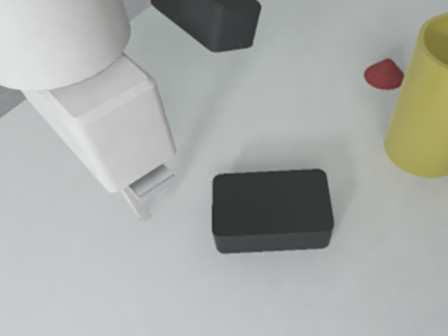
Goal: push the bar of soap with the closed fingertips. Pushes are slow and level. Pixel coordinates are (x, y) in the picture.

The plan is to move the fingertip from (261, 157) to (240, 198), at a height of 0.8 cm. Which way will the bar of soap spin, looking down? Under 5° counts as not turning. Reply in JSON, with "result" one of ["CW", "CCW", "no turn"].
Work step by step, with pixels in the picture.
In the picture, it goes mostly down.
The center of mass is at (271, 210).
The push's line passes left of the center of mass.
Pushing down, left of the center of mass, turns it counterclockwise.
Answer: {"result": "CCW"}
